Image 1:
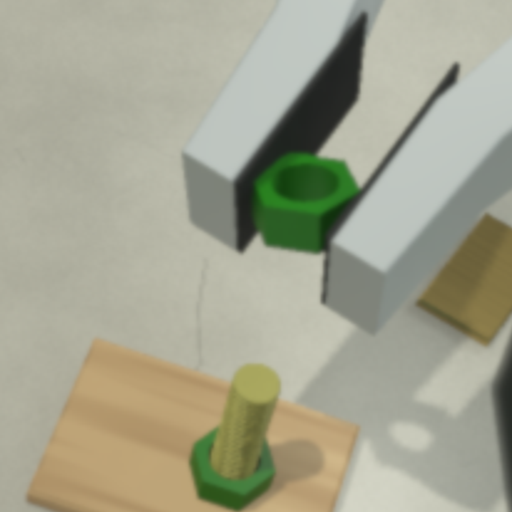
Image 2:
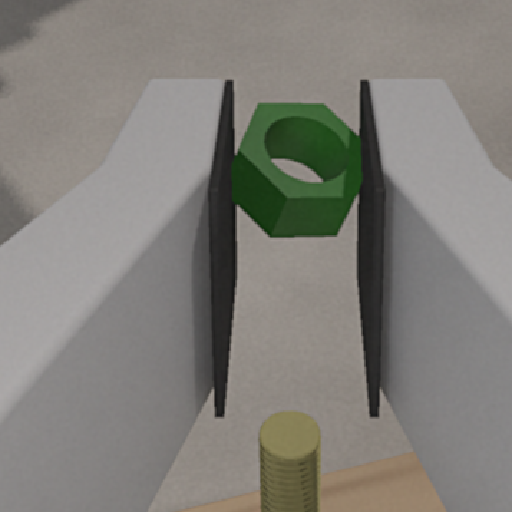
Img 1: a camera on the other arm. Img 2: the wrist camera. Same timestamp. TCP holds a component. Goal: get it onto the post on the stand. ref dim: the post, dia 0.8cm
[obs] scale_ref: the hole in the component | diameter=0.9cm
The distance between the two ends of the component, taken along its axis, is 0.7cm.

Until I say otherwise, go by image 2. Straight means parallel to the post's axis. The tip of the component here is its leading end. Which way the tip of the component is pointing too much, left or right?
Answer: It points too much to the left.
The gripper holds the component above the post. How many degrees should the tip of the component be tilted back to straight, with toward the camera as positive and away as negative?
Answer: +8°
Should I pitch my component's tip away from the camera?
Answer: No.
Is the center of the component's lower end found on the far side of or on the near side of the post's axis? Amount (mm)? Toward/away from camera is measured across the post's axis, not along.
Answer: 0.0 mm
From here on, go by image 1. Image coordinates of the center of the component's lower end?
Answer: [304, 224]
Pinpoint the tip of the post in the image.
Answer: [257, 382]
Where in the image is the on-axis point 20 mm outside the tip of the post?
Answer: [279, 308]
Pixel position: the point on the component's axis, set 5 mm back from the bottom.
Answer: [305, 193]
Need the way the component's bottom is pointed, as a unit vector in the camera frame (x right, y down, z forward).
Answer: [0.09, 0.71, 0.69]
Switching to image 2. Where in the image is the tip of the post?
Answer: [289, 433]
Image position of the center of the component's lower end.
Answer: [288, 191]
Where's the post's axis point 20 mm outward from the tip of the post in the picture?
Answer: [289, 320]
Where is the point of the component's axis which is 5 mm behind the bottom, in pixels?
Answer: [301, 160]
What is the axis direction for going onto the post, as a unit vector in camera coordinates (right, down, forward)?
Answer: [0.00, 0.76, 0.64]
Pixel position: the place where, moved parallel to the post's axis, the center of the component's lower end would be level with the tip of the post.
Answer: [290, 433]
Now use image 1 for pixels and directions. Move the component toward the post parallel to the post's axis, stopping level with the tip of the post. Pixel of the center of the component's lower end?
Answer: [257, 382]
